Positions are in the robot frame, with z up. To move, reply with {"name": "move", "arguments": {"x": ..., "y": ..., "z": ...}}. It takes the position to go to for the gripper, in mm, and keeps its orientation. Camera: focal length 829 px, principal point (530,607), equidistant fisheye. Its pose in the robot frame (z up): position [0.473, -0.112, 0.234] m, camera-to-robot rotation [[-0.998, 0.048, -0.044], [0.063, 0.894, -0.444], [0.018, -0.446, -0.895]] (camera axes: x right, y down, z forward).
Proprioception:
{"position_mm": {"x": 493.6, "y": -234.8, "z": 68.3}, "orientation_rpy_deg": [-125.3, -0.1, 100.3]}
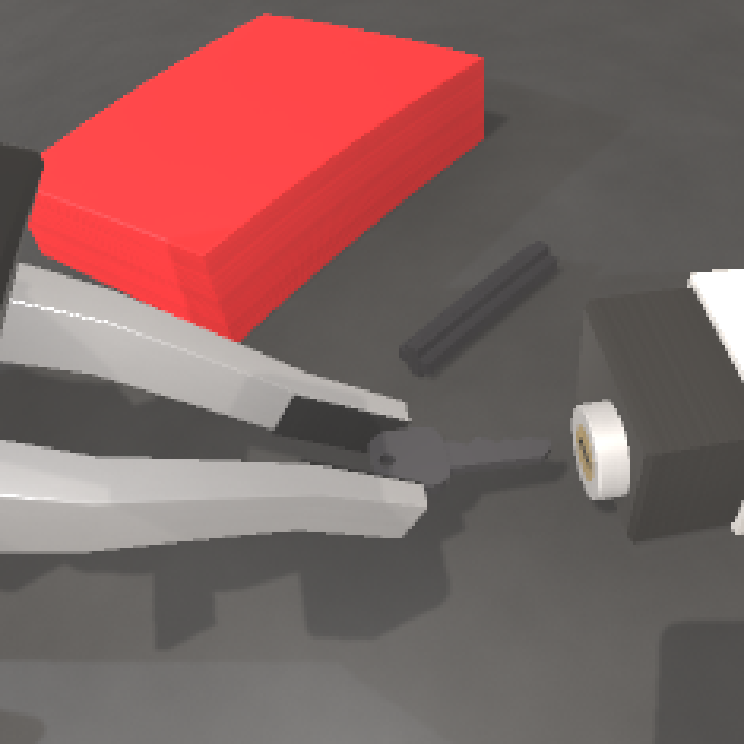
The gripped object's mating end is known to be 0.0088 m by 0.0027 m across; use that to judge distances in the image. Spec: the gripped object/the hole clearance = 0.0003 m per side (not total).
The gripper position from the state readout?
{"x": 493.6, "y": -234.8, "z": 68.3}
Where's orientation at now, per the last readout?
[-125.3, -0.1, 100.3]
